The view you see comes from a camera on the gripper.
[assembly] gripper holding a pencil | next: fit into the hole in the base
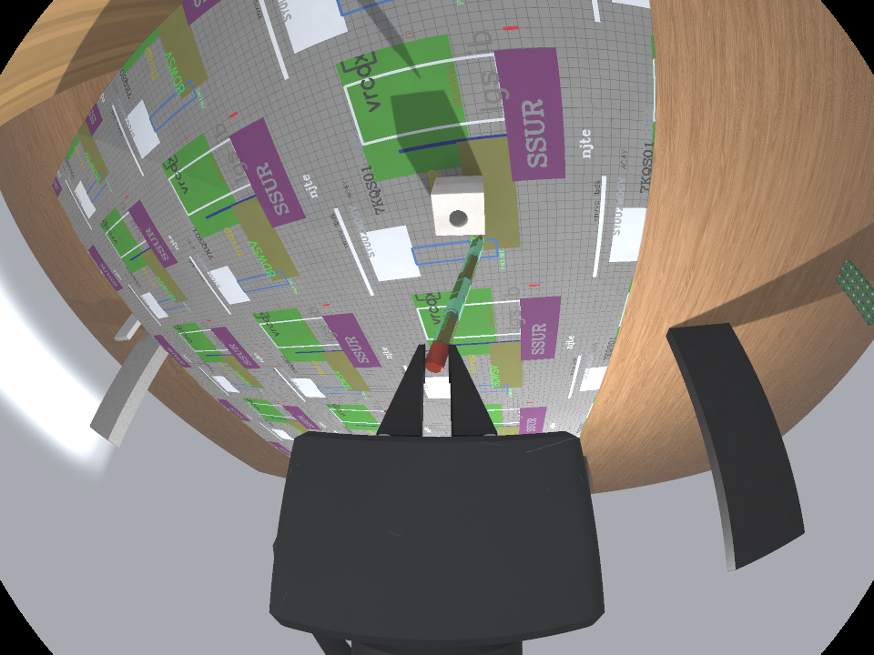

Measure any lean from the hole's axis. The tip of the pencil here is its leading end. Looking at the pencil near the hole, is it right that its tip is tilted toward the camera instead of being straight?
No
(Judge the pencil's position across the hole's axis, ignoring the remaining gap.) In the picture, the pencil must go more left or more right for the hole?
More left
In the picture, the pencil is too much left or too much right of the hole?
Too much right
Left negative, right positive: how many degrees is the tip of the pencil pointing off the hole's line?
10°
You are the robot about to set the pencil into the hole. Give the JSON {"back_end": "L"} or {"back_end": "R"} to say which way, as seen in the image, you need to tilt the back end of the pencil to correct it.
{"back_end": "R"}
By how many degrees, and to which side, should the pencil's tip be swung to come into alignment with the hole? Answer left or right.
10 degrees, left
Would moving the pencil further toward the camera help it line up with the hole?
Yes
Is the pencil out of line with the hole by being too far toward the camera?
No
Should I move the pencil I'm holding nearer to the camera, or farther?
I should move it nearer.
